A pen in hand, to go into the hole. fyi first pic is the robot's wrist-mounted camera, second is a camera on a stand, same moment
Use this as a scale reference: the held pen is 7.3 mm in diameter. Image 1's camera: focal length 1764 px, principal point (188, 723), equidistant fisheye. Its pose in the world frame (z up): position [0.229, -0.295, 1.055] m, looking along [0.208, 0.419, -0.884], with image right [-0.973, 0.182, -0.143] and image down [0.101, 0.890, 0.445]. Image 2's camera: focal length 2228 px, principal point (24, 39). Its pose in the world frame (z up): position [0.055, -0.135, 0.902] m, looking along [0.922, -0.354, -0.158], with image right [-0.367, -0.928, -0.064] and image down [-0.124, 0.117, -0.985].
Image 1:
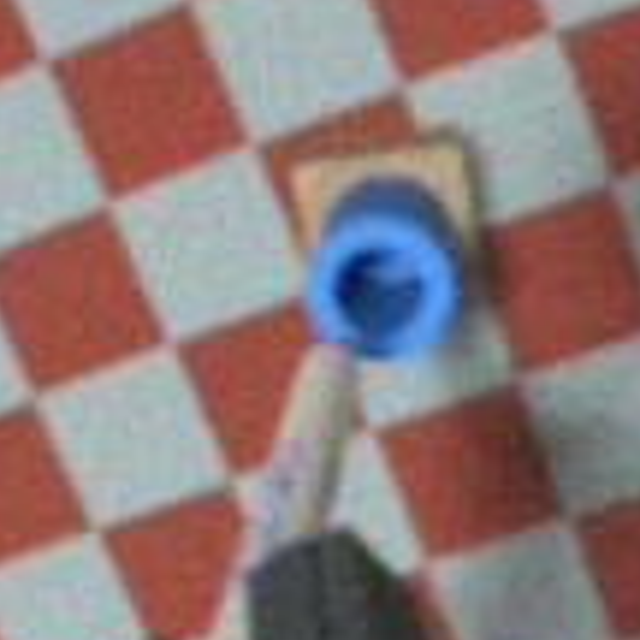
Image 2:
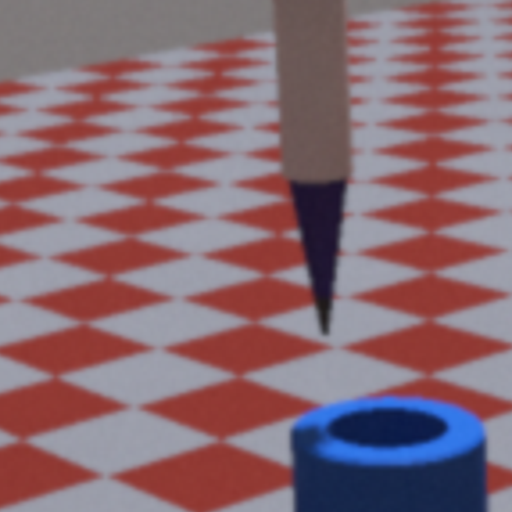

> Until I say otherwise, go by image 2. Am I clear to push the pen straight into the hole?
No. Shift the pen 5.9 mm right and 2.7 mm toward the camera. Then guide it straight in.

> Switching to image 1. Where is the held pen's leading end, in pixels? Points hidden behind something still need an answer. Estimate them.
(339, 339)

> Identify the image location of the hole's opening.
(378, 290)

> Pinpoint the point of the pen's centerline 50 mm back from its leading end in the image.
(307, 459)

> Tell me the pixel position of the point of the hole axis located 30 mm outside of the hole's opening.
(367, 346)

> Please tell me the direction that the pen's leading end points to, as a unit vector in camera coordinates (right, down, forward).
[0.15, -0.45, 0.88]

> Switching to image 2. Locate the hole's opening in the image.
(387, 427)

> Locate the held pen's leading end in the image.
(325, 335)

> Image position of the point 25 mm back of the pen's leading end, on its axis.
(314, 95)

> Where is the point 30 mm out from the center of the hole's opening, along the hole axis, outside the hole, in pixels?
(375, 138)

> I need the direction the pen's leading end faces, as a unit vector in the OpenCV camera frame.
[0.07, 0.99, 0.16]

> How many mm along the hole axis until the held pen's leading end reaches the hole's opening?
9.0 mm

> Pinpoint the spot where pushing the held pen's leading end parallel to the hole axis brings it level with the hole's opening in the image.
(328, 419)

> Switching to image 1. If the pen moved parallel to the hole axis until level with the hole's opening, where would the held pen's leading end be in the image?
(343, 323)
